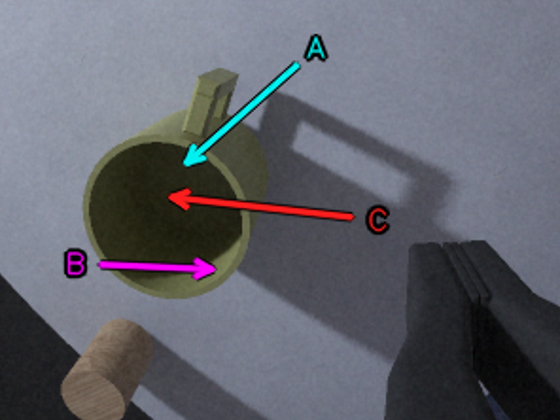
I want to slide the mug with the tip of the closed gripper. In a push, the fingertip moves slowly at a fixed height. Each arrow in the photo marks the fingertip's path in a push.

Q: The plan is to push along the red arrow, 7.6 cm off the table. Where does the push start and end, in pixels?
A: From (350, 217) to (172, 197)

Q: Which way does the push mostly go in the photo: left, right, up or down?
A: left

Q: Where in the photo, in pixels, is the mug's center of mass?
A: (190, 180)

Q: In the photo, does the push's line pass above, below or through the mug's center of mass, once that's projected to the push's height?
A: Through it

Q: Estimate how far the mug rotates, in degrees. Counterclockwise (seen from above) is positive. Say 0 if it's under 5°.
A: 0
